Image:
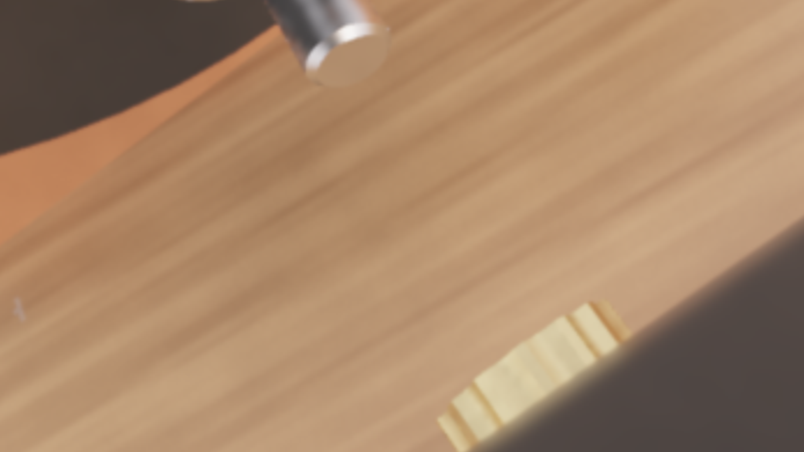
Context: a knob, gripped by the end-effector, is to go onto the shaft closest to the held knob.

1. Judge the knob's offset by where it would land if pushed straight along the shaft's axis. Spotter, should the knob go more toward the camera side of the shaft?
Yes
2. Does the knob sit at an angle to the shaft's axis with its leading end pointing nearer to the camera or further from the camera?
Nearer
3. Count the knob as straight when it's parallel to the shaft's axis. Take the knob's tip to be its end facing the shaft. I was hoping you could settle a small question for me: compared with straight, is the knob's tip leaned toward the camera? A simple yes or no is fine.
Yes
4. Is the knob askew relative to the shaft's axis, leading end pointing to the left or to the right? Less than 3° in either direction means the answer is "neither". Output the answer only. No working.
Left
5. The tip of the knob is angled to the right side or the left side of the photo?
It is angled to the left side.
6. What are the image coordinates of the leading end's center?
(523, 362)
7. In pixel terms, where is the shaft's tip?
(353, 61)
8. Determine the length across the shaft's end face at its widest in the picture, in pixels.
78
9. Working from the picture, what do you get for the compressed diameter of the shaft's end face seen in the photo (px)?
42
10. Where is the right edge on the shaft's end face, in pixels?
(387, 42)
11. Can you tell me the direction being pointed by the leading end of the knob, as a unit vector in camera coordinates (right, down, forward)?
[-0.60, -0.77, 0.22]
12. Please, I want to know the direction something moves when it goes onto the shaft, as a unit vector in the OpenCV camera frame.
[-0.52, -0.79, 0.33]
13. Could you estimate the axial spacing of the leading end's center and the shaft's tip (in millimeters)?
30.3
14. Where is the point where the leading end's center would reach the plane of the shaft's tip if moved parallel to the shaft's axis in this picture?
(360, 86)
